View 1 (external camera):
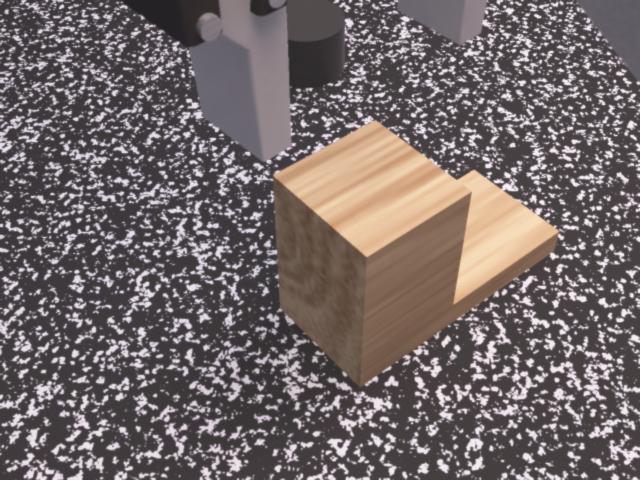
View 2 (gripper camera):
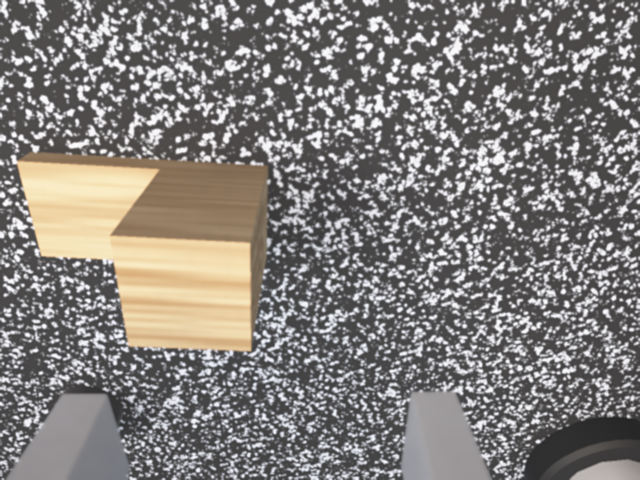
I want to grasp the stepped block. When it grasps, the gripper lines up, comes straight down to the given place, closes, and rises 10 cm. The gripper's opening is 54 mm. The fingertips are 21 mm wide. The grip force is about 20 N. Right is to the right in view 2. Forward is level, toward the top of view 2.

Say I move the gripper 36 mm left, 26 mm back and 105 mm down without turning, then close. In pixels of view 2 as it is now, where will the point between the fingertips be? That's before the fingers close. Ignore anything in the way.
(202, 257)

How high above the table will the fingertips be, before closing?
38 mm

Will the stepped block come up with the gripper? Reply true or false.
true
